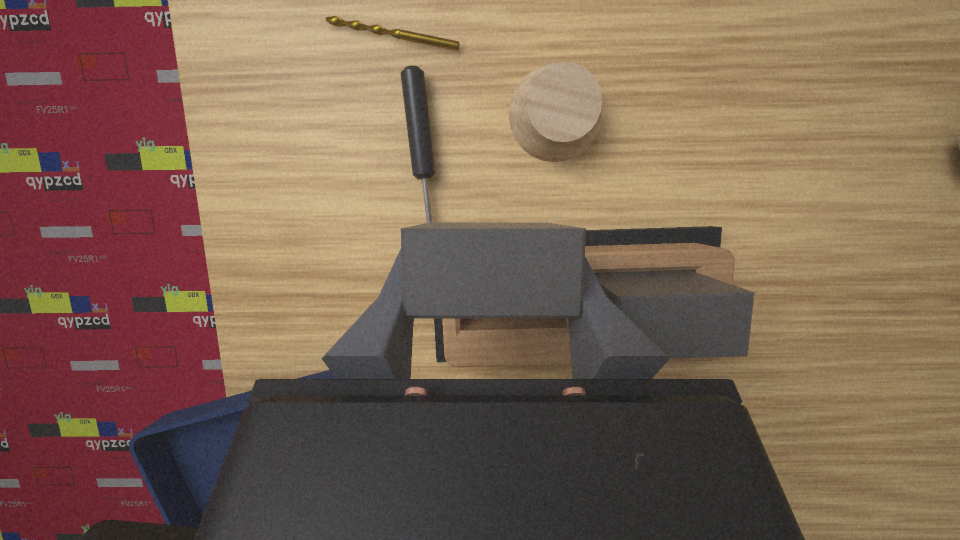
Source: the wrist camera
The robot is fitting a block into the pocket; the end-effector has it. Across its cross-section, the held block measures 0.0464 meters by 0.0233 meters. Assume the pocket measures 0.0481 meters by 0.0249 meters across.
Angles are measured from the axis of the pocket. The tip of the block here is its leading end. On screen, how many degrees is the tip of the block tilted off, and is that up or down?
1.7°, down
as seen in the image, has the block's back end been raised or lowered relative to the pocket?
it's been raised.
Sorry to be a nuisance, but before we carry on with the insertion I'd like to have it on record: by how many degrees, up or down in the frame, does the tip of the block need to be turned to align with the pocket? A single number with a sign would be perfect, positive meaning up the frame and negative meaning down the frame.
+1.7°
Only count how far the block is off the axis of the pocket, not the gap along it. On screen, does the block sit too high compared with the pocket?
Yes
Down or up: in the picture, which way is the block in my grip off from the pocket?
up
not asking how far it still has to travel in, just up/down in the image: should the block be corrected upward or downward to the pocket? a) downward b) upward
a
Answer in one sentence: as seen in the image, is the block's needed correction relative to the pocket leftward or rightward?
Its needed correction is rightward.
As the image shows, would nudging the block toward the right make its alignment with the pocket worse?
No
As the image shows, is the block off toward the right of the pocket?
No
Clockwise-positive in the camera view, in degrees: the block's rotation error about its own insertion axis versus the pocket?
1.9°
